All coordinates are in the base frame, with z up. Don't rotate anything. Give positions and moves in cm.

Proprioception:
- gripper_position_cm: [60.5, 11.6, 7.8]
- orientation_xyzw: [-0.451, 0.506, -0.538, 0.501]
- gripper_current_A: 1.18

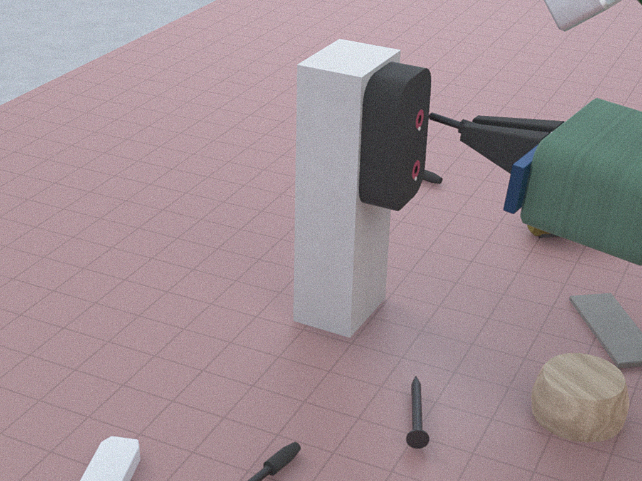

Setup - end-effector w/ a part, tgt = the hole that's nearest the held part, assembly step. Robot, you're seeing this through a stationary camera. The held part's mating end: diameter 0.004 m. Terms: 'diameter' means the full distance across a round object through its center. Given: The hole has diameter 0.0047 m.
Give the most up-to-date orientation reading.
[-0.451, 0.506, -0.538, 0.501]

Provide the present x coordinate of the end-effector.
60.5
